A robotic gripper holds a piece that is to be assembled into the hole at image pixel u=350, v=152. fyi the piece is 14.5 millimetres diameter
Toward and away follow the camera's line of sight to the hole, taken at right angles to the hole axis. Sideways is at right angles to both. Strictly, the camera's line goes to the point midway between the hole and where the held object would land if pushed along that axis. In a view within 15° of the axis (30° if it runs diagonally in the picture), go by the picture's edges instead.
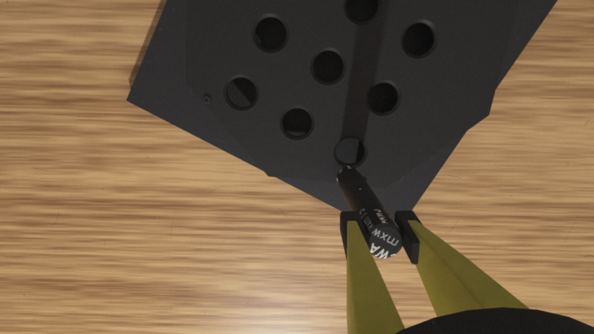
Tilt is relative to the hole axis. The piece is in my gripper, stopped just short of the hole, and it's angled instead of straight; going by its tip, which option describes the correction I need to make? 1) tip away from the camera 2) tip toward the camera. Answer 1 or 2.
2
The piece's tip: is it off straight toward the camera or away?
Away, by 3°.
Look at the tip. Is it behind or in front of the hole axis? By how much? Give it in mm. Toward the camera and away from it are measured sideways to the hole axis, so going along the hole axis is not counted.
Behind, 12 mm
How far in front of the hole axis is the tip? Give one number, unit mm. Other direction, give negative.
-12
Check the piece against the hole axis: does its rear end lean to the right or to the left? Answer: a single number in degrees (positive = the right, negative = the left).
3
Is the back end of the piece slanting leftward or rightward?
It slants rightward.
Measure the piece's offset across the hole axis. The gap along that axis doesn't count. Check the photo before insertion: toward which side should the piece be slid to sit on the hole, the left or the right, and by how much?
The right, 7 mm
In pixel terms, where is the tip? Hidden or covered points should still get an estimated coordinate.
(348, 177)
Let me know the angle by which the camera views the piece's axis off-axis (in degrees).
17 degrees
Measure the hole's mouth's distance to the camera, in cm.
23.9 cm
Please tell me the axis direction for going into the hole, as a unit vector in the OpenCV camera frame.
[0.01, -0.30, 0.95]
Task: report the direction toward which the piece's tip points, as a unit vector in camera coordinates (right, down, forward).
[-0.02, -0.23, 0.97]
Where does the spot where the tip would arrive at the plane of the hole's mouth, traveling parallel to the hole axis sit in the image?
(346, 173)
